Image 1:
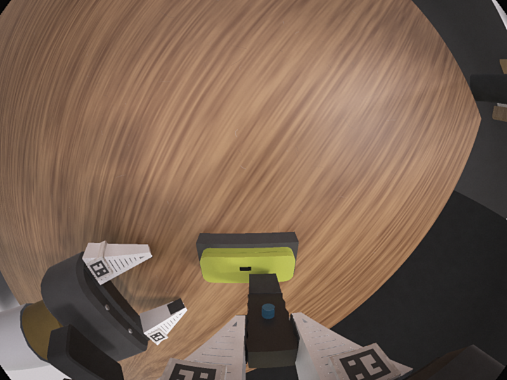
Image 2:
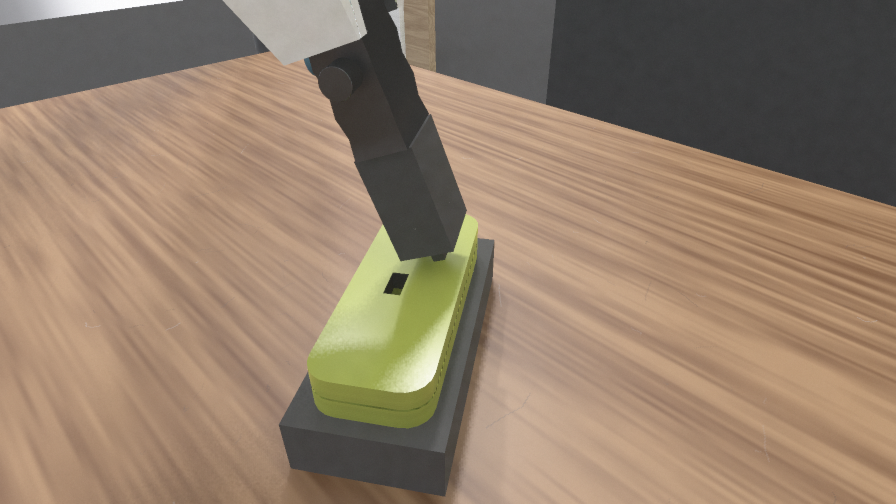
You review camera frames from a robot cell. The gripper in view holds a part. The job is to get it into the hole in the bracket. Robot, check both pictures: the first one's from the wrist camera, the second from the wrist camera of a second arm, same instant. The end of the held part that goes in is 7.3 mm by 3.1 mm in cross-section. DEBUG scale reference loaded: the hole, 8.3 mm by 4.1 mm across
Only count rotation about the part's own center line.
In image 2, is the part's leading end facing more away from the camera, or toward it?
Away
